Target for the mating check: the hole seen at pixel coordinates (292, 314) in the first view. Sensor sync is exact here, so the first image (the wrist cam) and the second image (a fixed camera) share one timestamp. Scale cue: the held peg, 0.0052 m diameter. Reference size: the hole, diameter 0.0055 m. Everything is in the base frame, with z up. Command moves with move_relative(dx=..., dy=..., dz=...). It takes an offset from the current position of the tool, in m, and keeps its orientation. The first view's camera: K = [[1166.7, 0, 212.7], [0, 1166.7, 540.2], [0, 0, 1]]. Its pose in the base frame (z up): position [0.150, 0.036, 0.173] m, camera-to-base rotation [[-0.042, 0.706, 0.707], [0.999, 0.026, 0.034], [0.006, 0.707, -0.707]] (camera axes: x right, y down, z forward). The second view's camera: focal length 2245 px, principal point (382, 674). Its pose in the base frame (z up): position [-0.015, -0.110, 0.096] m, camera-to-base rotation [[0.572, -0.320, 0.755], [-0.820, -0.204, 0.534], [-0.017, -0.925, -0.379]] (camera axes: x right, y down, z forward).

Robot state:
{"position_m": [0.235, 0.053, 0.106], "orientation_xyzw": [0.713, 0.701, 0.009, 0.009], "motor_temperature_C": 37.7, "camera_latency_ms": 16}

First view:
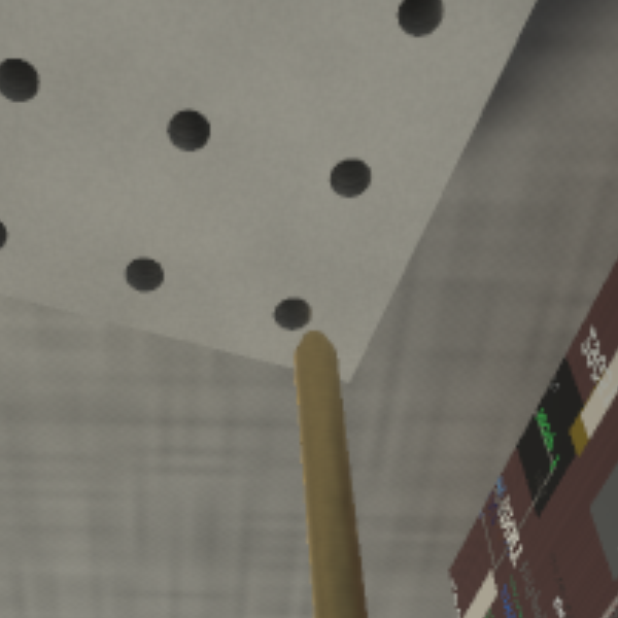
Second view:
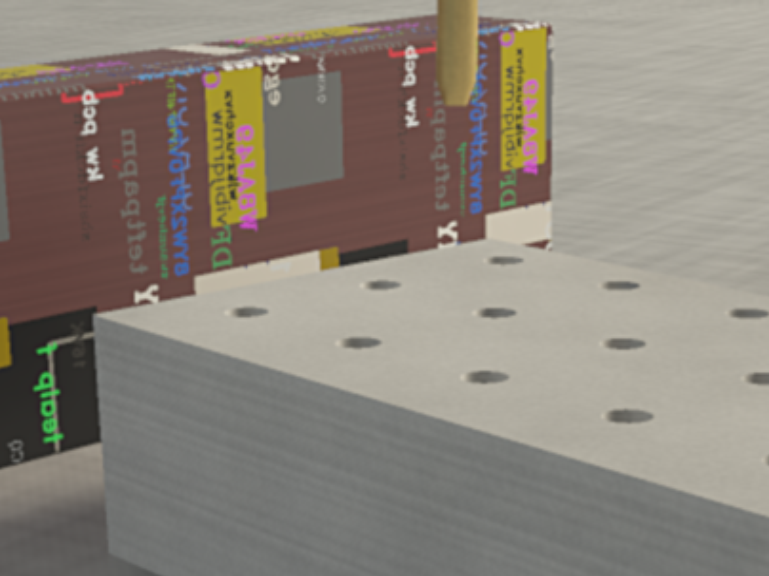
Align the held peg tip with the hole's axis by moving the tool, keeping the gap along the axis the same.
move_relative(dx=0.011, dy=0.000, dz=0.000)
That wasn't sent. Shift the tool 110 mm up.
move_relative(dx=0.000, dy=0.000, dz=0.110)
